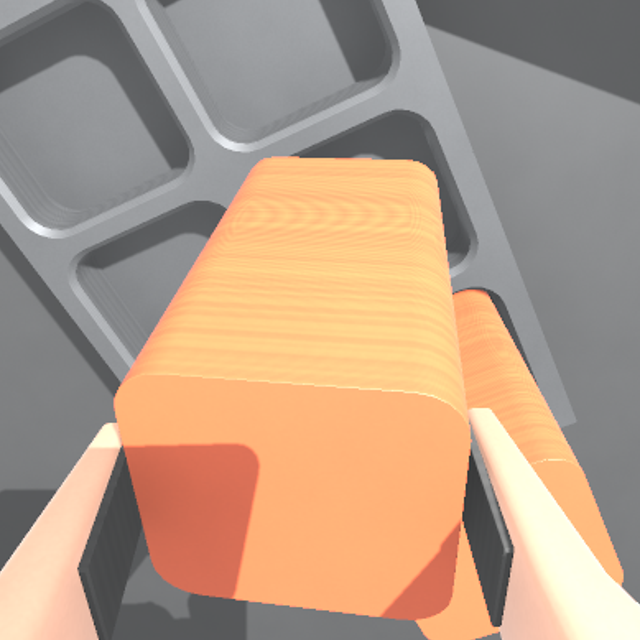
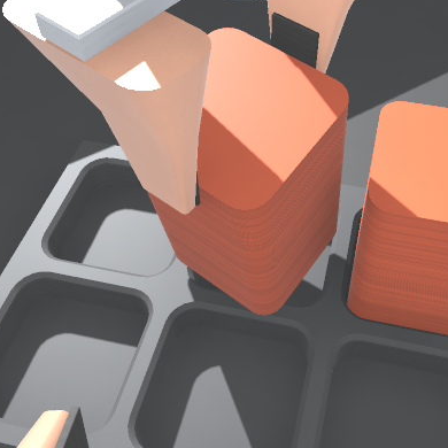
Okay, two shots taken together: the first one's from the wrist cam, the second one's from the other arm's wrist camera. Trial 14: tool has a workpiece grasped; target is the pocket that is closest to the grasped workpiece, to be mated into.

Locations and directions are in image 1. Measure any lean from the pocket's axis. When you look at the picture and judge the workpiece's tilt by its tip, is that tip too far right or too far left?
The tip is too far right.
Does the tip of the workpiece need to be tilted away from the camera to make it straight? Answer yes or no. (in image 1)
yes
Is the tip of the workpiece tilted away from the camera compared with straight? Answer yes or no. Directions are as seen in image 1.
no
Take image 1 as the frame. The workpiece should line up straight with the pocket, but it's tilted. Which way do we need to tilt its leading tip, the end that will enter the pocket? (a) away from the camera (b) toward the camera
a
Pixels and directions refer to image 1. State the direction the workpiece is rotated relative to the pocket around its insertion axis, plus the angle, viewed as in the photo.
clockwise, 24°
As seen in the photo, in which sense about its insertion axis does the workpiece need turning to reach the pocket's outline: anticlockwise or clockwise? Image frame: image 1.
anticlockwise
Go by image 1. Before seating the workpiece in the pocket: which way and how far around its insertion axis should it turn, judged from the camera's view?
counterclockwise 24°
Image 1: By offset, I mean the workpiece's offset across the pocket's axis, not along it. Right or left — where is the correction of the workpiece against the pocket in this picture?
Right
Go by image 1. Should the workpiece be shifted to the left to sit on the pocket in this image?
No
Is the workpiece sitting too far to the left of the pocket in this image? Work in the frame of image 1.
Yes
